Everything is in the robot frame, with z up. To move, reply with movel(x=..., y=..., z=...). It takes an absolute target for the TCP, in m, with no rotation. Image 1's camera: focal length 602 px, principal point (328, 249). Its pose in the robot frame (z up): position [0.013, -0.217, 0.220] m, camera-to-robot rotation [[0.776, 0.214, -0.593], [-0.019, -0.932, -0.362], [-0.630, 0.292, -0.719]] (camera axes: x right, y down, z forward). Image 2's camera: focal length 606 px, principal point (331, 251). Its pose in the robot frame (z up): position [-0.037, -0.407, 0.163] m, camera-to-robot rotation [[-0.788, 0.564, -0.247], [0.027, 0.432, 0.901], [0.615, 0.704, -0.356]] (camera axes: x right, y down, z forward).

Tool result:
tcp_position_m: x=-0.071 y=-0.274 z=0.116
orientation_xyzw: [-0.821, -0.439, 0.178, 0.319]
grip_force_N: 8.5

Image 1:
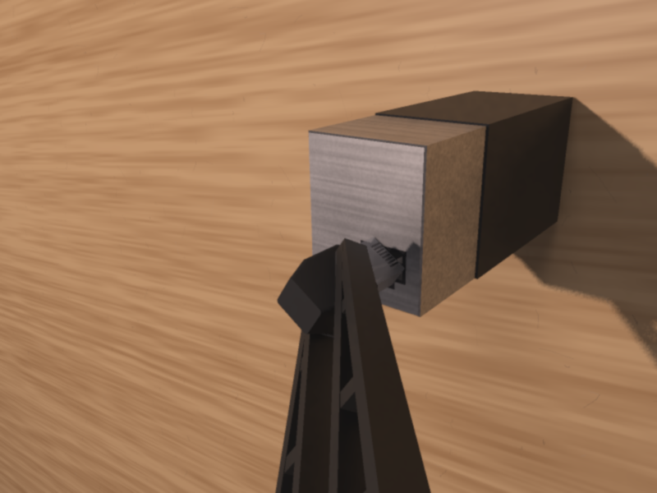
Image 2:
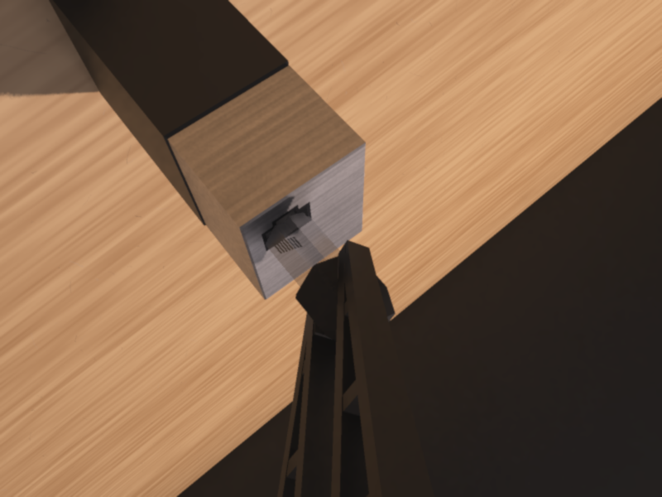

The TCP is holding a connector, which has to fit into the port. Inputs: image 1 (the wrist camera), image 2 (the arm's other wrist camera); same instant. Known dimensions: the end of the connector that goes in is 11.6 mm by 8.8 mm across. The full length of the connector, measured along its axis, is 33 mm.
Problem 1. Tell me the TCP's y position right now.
-0.274

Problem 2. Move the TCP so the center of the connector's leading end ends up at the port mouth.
movel(x=-0.071, y=-0.275, z=0.116)
